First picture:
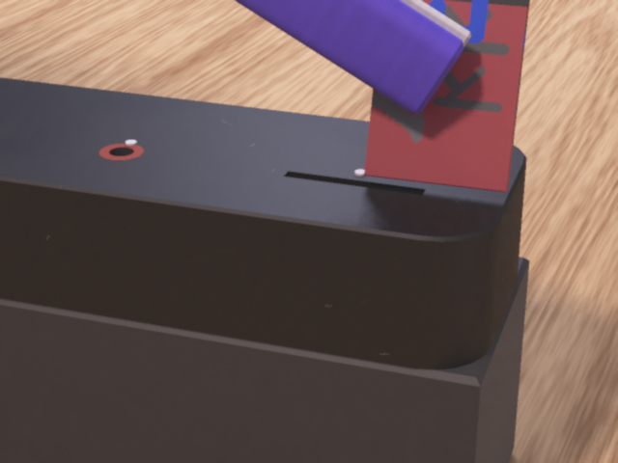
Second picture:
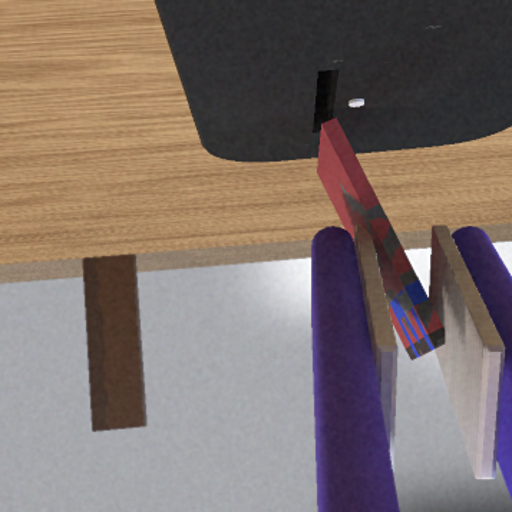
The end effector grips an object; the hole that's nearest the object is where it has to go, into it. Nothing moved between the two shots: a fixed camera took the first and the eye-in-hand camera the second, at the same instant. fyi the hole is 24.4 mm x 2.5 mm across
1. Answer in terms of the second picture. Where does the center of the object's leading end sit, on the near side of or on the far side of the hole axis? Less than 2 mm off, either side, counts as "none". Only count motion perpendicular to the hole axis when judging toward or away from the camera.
far side

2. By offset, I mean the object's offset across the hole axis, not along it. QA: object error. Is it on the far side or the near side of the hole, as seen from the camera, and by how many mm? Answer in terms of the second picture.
Far side, 13.9 mm
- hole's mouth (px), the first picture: (353, 182)
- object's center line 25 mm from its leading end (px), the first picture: (451, 32)

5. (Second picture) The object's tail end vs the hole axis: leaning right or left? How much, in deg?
right, 20 degrees

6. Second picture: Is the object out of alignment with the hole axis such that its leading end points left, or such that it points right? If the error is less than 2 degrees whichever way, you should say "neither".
left
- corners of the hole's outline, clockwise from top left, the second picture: (317, 71), (339, 69), (330, 131), (312, 133)
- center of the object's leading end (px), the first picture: (435, 183)
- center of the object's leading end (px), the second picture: (324, 146)
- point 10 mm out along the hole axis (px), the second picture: (333, 180)
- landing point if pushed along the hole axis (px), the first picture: (434, 192)
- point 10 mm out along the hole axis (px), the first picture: (355, 127)
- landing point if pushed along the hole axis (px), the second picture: (323, 135)
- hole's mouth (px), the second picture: (324, 104)
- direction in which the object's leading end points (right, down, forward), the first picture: [-0.10, 0.99, 0.11]

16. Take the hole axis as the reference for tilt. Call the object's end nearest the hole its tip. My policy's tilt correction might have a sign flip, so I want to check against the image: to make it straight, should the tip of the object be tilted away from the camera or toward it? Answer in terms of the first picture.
The tip should be tilted away from the camera.
